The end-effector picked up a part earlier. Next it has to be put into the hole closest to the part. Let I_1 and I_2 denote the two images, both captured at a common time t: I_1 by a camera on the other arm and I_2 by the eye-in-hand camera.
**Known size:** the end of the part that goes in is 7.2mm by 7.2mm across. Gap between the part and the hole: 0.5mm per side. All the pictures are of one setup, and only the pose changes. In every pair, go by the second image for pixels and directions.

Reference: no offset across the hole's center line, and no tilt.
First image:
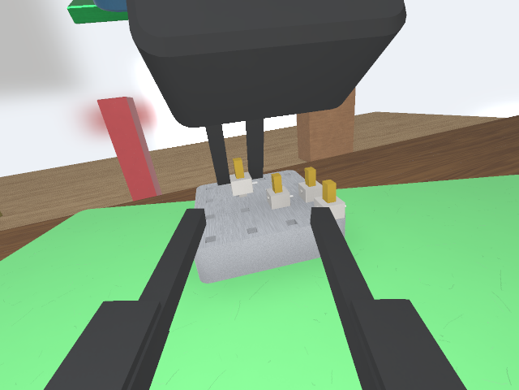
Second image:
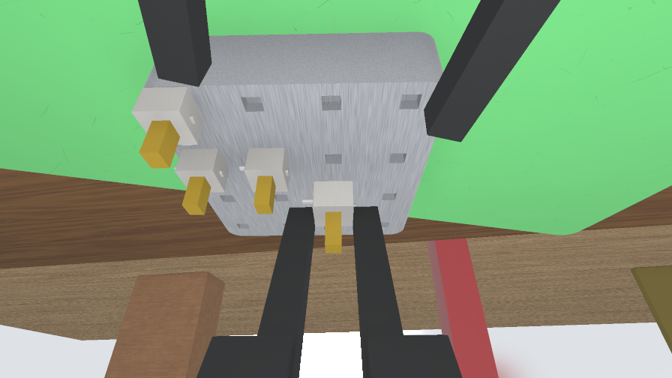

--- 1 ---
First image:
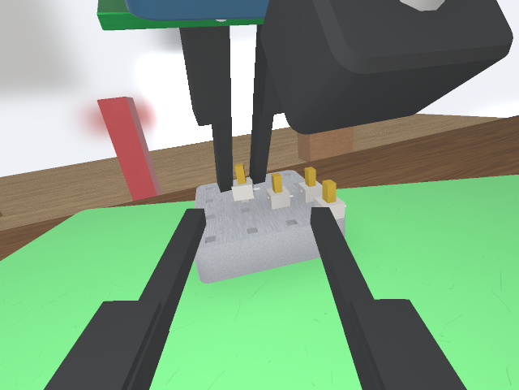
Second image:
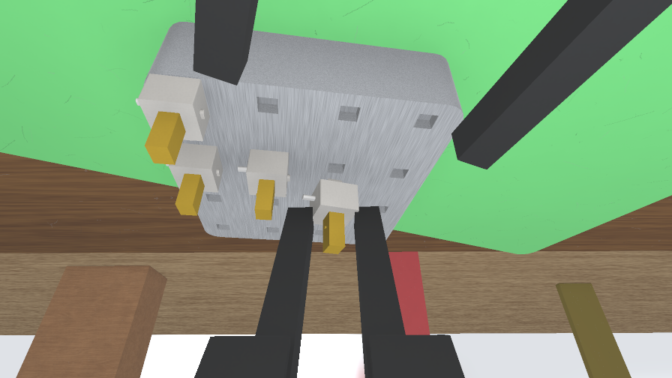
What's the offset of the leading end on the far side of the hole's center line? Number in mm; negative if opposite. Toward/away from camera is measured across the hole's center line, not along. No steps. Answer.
-0.9

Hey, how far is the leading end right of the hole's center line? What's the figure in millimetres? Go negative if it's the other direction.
-1.6

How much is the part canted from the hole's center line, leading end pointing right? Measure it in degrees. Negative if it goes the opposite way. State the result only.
-0.9

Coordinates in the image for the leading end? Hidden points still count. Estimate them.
[332, 183]

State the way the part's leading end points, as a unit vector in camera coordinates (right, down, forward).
[-0.02, -0.86, 0.51]

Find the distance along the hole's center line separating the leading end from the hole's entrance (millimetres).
9.5 mm
